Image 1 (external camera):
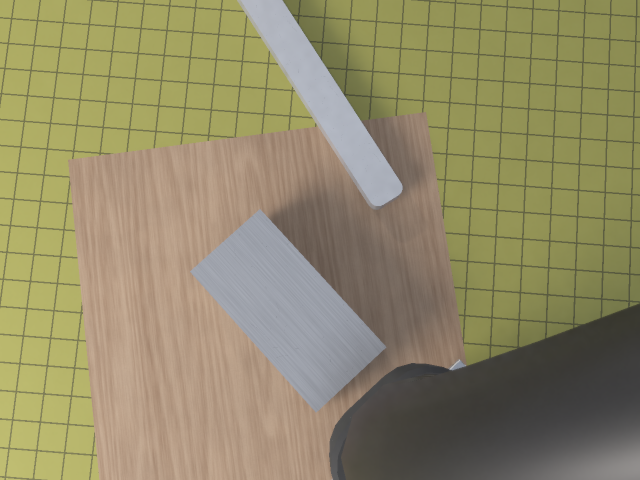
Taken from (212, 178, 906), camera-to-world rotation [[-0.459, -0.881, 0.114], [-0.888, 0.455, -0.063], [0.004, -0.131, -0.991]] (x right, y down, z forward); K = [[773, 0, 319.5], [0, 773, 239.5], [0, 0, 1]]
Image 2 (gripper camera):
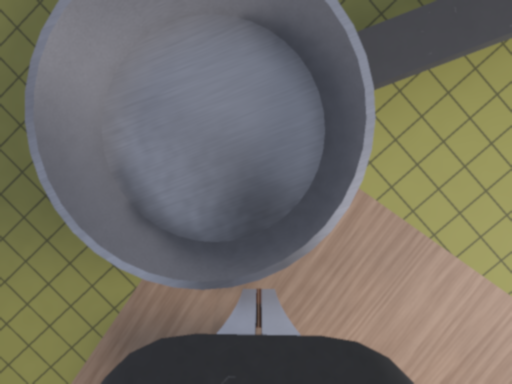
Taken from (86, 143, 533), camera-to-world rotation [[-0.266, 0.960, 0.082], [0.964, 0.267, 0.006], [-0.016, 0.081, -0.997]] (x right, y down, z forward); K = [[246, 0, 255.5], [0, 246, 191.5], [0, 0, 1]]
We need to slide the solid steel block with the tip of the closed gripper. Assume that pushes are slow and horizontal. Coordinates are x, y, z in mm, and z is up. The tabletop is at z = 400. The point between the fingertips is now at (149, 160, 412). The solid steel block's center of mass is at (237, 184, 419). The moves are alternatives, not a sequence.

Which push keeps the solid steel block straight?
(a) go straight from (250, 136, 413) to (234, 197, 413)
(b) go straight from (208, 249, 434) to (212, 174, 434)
(a)

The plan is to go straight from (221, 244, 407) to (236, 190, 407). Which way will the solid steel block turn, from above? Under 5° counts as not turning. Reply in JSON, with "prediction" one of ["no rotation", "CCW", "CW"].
{"prediction": "no rotation"}
